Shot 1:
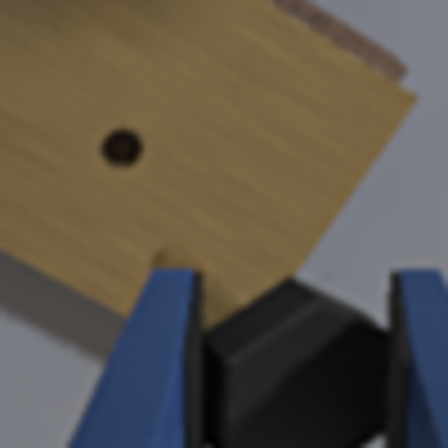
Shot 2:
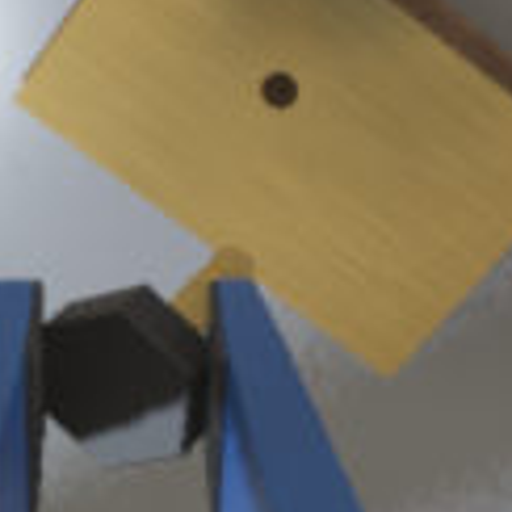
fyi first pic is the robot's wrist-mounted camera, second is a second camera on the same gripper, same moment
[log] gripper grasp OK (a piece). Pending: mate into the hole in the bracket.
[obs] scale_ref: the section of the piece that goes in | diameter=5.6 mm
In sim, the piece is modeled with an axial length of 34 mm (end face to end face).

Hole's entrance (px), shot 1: (121, 148)
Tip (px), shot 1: (173, 265)
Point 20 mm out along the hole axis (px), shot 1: (138, 200)
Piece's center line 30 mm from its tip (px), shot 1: (291, 382)
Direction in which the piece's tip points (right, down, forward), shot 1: [-0.38, -0.29, 0.88]
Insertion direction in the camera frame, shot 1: [-0.15, -0.32, 0.93]
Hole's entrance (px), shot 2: (279, 90)
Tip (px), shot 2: (233, 268)
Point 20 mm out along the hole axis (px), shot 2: (265, 131)
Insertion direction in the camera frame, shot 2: [0.27, -0.33, 0.91]
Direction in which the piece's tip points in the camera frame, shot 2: [0.49, -0.31, 0.82]
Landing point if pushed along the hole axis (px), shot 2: (279, 126)
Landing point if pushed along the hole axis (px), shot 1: (118, 109)
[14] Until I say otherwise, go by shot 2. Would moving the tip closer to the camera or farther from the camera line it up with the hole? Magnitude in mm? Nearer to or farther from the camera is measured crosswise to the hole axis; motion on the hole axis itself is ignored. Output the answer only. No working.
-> Closer, 5.7 mm
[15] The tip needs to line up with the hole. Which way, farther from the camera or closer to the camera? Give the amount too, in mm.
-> Closer, 5.7 mm
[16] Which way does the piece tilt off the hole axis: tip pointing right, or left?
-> Right
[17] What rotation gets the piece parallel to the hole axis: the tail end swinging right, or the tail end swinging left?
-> Right
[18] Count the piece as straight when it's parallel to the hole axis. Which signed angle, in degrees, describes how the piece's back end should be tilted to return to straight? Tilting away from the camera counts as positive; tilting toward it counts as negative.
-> -4.1°
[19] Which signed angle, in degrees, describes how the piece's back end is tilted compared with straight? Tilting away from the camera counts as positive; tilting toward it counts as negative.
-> +4.1°
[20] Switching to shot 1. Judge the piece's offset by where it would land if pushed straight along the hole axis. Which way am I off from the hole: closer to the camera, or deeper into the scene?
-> Closer to the camera.
